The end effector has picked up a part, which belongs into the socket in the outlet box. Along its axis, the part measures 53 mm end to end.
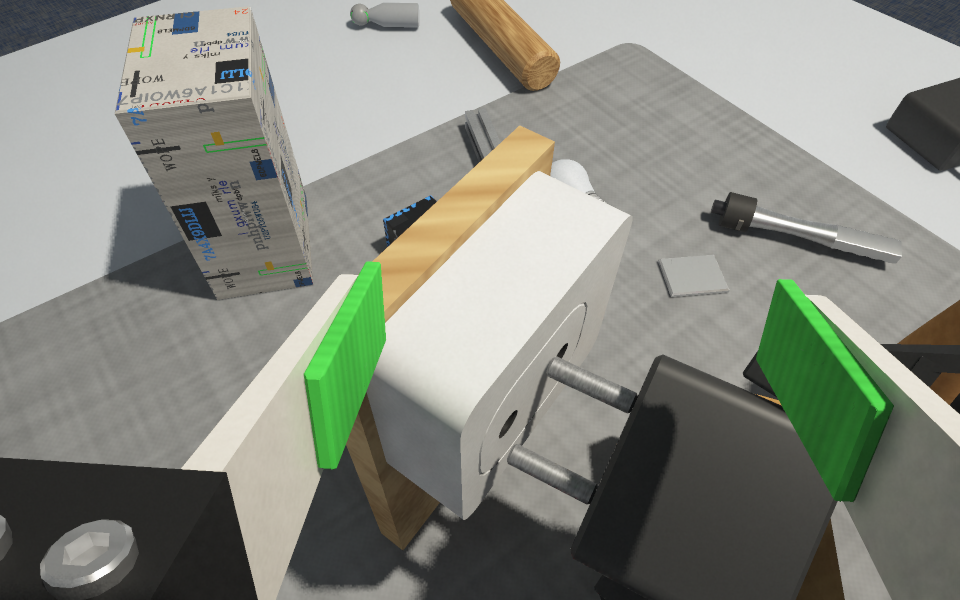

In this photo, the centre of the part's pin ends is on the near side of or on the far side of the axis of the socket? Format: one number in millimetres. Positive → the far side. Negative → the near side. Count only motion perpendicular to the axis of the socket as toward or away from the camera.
-0.7

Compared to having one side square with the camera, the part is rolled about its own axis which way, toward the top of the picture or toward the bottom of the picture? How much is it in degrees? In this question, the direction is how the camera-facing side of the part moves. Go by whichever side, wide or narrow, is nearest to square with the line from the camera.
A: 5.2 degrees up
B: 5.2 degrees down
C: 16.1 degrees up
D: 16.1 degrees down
B

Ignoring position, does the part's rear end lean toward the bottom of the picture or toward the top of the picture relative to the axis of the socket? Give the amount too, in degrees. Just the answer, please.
6.8 degrees up

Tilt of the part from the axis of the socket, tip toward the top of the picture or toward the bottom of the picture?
Down

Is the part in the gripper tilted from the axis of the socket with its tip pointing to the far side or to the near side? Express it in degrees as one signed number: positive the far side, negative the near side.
-3.1

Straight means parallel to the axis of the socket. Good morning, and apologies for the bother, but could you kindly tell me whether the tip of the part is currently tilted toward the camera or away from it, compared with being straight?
Toward

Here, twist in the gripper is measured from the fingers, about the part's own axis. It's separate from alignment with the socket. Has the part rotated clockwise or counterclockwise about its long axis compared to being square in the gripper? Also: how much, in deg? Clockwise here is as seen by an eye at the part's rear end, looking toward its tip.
17.4 degrees clockwise

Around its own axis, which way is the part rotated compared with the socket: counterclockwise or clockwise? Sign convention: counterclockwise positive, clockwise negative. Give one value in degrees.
31.0

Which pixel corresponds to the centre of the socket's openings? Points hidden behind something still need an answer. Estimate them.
(534, 389)

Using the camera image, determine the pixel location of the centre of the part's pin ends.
(530, 408)

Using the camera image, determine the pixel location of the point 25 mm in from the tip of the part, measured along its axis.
(649, 467)

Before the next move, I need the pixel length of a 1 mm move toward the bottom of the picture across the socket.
5.0

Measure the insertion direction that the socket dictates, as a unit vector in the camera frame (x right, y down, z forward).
[-0.81, -0.48, 0.34]

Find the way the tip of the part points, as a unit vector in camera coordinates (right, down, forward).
[-0.88, -0.39, 0.28]

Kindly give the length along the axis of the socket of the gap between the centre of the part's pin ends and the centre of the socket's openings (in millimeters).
1.4

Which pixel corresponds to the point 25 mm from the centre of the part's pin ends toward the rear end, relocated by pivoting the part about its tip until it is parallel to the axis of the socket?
(642, 481)

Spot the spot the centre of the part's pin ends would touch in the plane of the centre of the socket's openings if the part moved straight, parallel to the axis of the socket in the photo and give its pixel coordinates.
(524, 405)
